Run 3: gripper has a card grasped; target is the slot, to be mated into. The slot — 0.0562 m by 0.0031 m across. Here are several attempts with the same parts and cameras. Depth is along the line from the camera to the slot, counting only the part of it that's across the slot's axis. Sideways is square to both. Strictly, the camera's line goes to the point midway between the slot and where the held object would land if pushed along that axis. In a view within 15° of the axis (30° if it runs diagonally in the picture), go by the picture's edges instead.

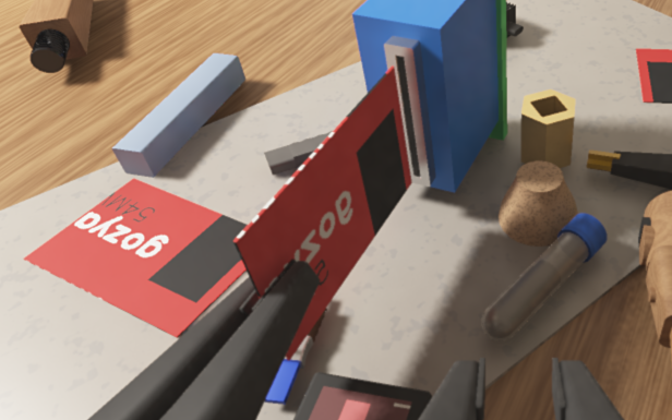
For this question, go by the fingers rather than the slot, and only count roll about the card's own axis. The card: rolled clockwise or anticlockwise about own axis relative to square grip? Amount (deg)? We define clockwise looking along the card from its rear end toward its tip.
21 degrees clockwise
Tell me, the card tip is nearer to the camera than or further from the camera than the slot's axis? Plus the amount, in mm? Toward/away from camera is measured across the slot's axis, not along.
0.2 mm nearer
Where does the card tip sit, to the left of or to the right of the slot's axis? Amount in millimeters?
0.1 mm left
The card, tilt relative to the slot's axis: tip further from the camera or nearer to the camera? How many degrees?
0 degrees
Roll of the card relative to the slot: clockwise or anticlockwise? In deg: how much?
0 degrees
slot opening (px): (409, 121)
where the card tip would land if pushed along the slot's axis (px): (408, 121)

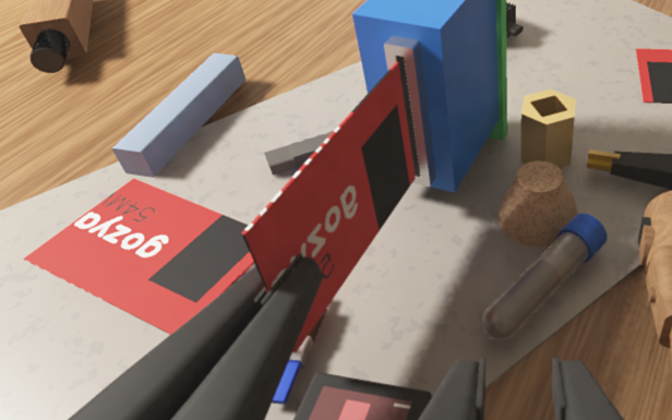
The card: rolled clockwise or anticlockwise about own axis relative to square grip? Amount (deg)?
0 degrees
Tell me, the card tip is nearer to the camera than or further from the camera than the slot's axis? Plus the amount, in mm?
0.0 mm
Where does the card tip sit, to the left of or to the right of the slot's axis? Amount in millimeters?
0.0 mm
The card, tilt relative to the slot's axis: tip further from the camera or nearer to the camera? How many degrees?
0 degrees
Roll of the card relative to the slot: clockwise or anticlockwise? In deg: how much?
0 degrees
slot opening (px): (409, 121)
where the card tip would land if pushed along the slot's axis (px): (409, 121)

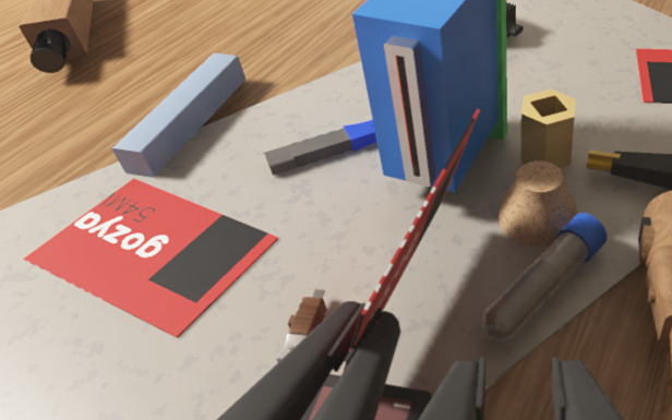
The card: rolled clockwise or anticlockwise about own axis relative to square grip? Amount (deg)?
21 degrees clockwise
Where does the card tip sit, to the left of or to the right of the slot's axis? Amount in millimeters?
23.1 mm right
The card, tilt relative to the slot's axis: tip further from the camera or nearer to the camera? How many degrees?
1 degree nearer
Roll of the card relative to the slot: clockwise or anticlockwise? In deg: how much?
21 degrees clockwise
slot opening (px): (409, 121)
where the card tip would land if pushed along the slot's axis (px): (463, 151)

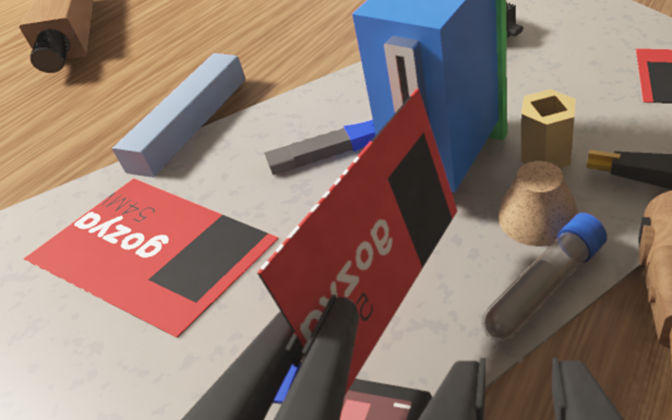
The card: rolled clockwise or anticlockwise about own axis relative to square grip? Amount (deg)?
12 degrees anticlockwise
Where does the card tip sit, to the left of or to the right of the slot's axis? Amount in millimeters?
15.7 mm right
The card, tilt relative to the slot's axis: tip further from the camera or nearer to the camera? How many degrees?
1 degree further
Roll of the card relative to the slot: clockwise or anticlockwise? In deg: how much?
12 degrees anticlockwise
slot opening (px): (409, 121)
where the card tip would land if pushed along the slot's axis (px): (451, 134)

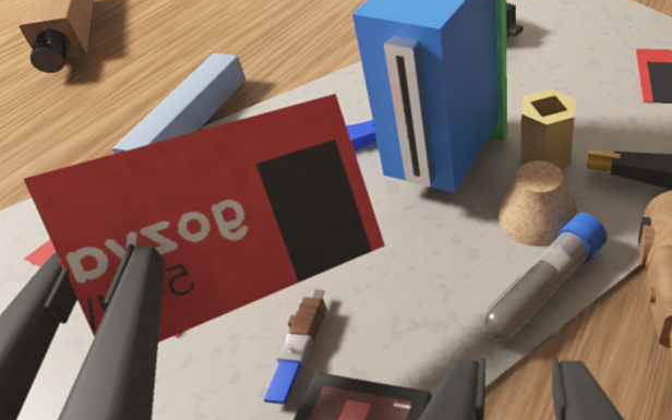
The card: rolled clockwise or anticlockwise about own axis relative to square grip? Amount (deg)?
21 degrees anticlockwise
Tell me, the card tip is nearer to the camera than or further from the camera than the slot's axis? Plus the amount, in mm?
2.5 mm nearer
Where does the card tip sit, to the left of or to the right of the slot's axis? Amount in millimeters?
2.5 mm left
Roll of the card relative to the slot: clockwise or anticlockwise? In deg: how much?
30 degrees anticlockwise
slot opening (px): (409, 121)
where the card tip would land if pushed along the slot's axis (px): (406, 113)

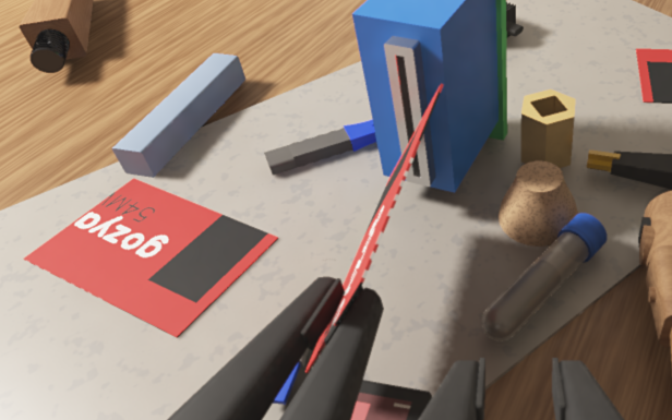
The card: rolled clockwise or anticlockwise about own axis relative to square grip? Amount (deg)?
28 degrees clockwise
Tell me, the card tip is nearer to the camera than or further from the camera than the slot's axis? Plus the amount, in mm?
3.1 mm nearer
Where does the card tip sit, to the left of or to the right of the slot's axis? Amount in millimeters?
4.6 mm right
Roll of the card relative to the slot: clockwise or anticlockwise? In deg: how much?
28 degrees clockwise
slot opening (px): (409, 121)
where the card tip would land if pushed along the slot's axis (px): (422, 124)

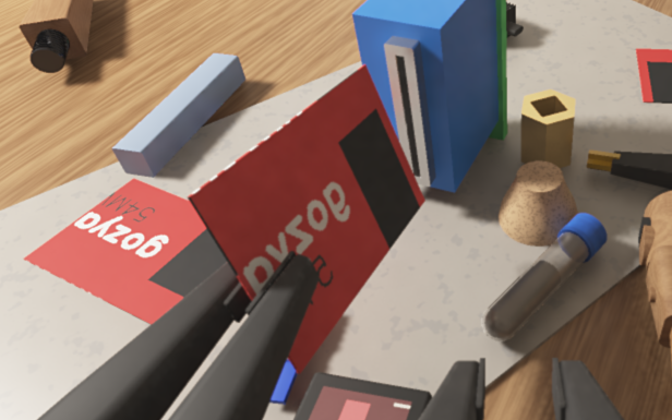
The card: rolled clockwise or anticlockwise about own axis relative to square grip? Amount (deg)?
23 degrees anticlockwise
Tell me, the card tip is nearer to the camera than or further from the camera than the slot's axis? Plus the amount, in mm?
6.9 mm nearer
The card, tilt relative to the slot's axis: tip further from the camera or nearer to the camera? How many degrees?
11 degrees further
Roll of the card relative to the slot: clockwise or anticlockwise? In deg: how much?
22 degrees anticlockwise
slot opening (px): (409, 121)
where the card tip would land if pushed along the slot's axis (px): (416, 110)

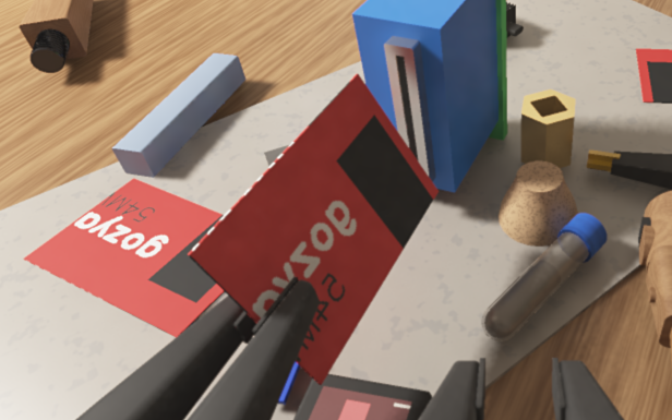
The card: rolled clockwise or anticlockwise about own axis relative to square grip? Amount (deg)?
26 degrees anticlockwise
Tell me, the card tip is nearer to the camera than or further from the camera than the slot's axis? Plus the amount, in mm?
3.2 mm nearer
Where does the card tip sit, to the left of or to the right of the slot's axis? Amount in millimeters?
0.6 mm right
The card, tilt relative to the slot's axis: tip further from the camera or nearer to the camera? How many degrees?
1 degree further
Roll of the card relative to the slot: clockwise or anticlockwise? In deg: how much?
28 degrees anticlockwise
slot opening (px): (409, 121)
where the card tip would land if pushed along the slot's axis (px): (413, 117)
